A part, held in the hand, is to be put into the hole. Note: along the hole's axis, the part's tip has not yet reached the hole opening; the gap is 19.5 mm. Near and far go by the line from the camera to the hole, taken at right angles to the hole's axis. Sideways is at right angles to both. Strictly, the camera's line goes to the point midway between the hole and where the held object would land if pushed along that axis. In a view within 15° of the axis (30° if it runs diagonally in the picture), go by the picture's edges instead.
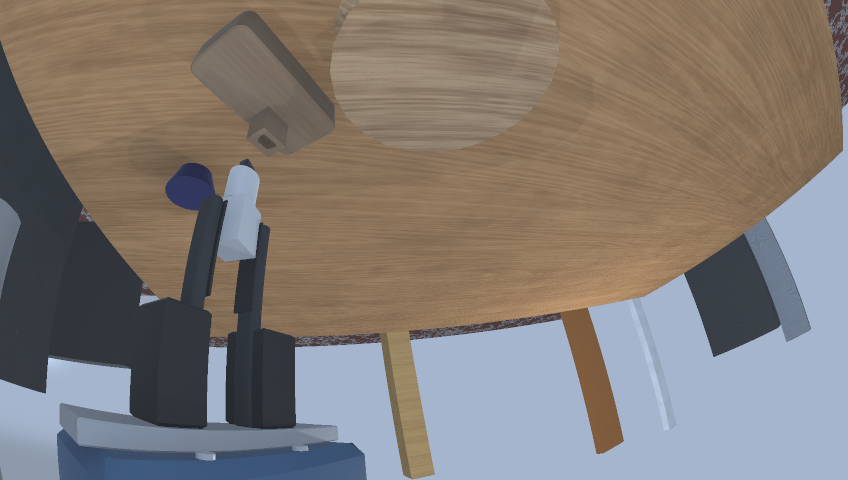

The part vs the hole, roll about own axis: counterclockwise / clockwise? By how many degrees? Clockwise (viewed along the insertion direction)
20.8 degrees clockwise

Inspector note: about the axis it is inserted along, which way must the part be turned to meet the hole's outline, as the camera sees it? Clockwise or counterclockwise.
counterclockwise

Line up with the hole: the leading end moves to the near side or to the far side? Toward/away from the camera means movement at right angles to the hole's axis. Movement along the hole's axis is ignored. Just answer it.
Far side

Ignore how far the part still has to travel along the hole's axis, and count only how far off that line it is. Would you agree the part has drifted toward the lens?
Yes

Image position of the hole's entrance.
(265, 143)

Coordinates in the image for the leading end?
(247, 165)

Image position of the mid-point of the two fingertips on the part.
(236, 215)

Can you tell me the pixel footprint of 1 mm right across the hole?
2.2

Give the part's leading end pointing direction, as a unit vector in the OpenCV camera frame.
[-0.12, -0.87, 0.48]

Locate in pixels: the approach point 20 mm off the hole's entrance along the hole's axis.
(260, 176)

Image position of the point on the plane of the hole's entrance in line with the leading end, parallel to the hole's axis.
(254, 132)

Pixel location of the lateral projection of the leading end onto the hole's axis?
(260, 175)
